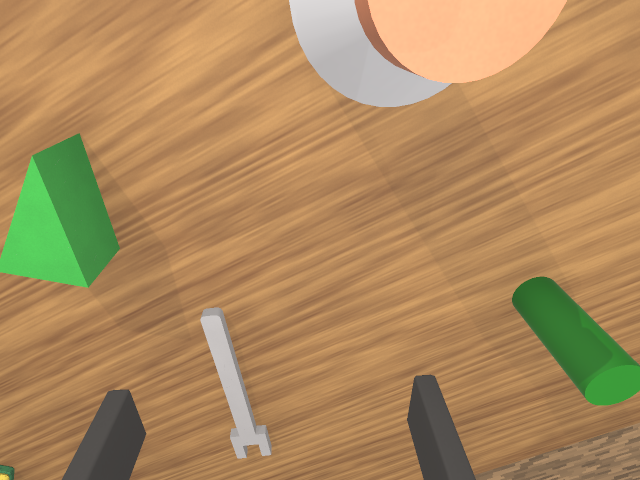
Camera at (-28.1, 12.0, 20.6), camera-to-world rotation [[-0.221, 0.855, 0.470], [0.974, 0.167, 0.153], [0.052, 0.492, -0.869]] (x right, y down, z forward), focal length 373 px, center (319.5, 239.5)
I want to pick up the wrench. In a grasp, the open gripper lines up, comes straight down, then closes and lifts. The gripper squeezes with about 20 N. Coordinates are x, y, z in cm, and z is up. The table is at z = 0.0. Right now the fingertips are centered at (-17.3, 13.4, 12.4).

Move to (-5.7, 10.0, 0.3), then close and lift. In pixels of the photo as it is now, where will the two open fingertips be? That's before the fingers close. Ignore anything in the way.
(153, 360) and (273, 354)

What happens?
It's held firmly, and lifts cleanly.
